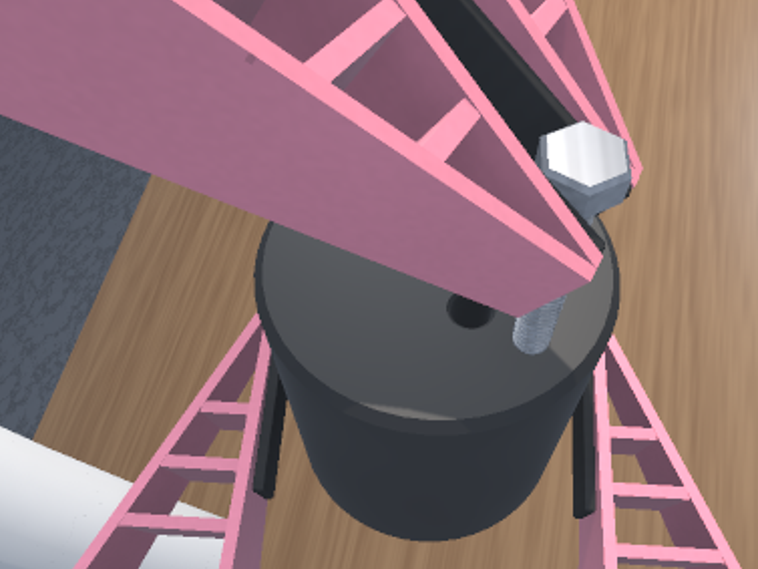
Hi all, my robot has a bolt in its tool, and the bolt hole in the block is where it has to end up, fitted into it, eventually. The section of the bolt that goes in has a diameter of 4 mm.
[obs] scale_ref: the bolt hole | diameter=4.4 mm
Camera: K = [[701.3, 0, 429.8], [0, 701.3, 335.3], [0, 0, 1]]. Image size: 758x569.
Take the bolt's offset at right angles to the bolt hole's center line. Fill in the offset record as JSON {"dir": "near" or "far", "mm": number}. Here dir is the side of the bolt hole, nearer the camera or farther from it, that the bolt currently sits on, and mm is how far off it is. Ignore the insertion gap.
{"dir": "near", "mm": 2.3}
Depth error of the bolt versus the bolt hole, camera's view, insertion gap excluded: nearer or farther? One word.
nearer
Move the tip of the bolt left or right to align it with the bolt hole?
Left
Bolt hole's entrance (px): (471, 308)
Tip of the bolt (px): (530, 338)
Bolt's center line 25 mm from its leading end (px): (583, 164)
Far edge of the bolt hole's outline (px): (475, 291)
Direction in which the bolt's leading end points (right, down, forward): [-0.03, 0.50, 0.86]
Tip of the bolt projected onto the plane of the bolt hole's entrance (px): (530, 340)
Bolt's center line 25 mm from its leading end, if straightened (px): (583, 164)
